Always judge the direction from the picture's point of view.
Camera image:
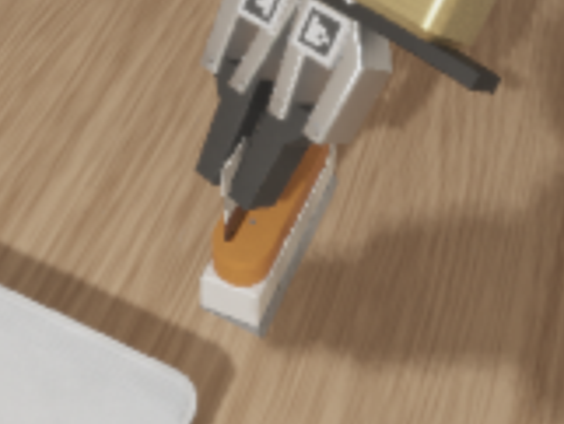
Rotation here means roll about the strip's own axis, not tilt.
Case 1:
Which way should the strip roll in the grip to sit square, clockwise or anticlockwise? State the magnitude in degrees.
clockwise, 21.2°

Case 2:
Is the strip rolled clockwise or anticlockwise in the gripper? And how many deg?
anticlockwise, 21.2°
